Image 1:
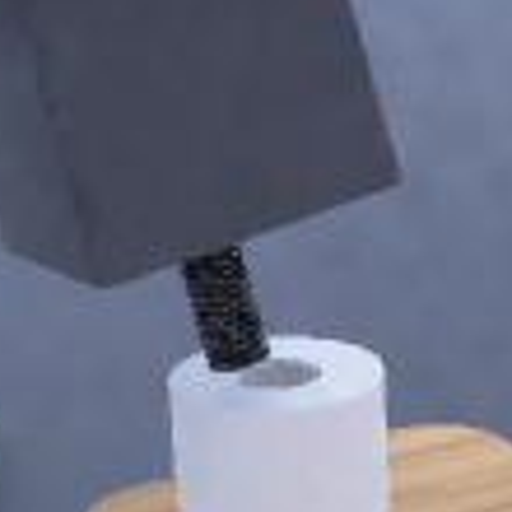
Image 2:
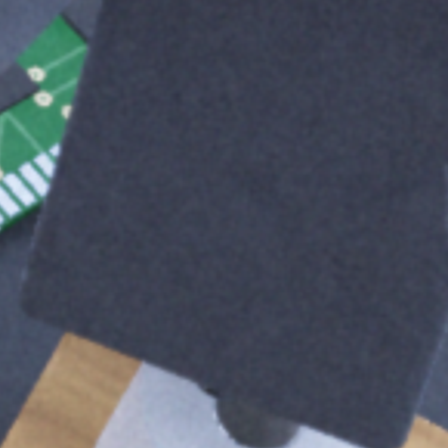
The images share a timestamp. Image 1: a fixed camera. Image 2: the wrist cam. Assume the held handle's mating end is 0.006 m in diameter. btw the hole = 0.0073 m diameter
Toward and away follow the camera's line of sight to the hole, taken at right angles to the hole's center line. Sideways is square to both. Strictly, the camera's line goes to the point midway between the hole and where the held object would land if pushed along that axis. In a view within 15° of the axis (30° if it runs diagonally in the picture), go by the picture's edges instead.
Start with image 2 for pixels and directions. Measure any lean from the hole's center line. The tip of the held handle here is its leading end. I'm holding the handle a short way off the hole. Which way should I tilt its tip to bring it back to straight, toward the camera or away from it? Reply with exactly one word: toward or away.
away
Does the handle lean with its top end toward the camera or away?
away
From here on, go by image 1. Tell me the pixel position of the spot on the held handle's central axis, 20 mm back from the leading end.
(178, 146)
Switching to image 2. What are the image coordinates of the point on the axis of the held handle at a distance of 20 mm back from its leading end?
(289, 182)
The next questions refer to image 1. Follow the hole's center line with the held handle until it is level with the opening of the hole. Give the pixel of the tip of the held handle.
(241, 381)
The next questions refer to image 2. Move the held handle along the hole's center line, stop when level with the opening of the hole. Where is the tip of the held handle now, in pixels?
(219, 385)
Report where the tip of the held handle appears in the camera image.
(227, 373)
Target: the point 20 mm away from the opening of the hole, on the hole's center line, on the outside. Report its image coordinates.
(353, 262)
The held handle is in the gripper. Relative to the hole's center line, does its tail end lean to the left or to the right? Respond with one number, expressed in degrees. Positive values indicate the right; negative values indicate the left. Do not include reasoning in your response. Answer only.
-10
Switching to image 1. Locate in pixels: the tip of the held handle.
(240, 361)
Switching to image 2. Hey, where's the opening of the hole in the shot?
(260, 403)
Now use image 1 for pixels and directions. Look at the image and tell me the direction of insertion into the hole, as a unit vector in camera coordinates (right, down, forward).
[0.03, 0.93, 0.38]
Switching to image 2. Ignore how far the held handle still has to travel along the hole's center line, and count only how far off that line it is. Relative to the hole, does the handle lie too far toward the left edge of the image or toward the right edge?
It lies too far toward the left edge.
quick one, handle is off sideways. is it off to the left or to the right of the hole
to the left
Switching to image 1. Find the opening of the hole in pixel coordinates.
(276, 373)
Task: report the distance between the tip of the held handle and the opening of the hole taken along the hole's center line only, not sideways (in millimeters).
1.9
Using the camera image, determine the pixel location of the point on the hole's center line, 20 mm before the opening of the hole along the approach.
(262, 157)
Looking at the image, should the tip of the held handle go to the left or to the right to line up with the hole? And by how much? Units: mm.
3.1 mm right
